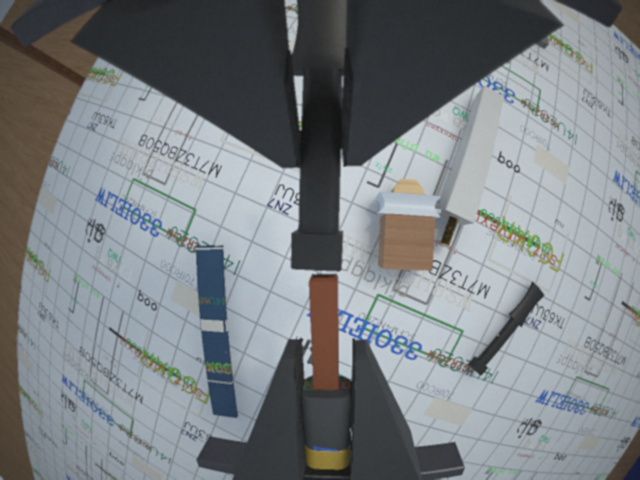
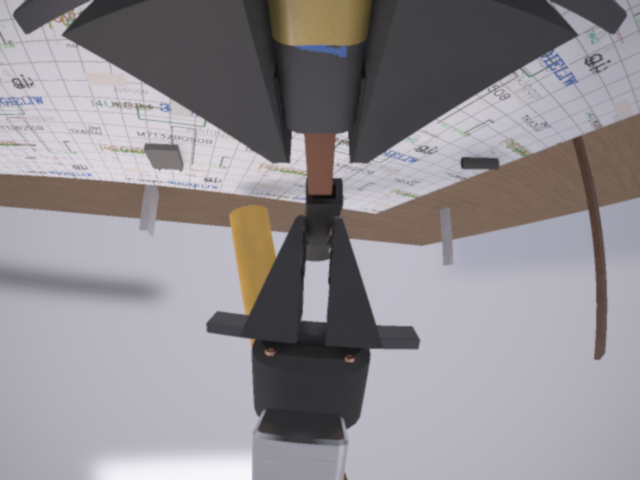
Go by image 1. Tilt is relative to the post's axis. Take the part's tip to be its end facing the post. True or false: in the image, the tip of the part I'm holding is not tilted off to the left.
False

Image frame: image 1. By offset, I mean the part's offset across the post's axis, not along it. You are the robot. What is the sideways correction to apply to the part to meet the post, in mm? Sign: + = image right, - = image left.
+1.5 mm

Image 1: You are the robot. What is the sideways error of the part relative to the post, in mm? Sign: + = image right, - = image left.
-1.5 mm

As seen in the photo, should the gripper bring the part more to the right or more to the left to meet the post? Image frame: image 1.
It should bring it more to the right.
